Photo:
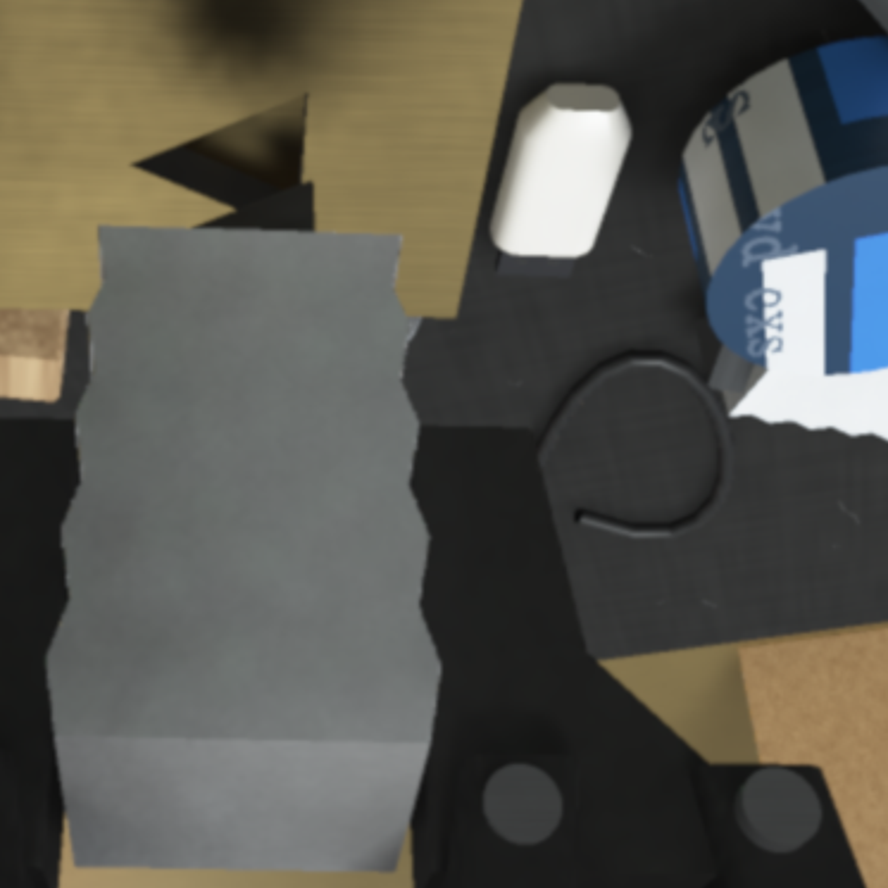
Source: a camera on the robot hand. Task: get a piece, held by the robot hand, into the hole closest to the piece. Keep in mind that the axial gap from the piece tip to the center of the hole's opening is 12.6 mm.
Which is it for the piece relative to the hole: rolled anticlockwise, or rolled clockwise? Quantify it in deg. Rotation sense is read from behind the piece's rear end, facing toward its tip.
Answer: 1° clockwise
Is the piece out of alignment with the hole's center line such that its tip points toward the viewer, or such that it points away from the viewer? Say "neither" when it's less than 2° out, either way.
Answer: away
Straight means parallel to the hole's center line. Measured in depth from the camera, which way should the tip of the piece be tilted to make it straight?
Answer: Toward the camera
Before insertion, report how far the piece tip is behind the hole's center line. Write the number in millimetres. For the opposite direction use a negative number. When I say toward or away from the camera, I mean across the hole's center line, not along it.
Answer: -2.6
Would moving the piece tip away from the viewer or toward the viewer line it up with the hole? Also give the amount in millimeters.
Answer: 2.6 mm away
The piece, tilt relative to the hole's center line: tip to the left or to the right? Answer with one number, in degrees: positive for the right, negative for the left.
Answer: 0
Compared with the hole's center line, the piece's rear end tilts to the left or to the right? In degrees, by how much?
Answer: 0°
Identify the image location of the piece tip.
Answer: [247, 253]
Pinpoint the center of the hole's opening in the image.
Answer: [245, 167]
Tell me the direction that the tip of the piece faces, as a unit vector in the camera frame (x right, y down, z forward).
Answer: [0.00, -0.75, 0.66]
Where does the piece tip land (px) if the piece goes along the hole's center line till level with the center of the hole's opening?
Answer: [249, 146]
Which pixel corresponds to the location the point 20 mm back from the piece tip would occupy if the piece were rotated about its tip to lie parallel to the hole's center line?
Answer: [243, 454]
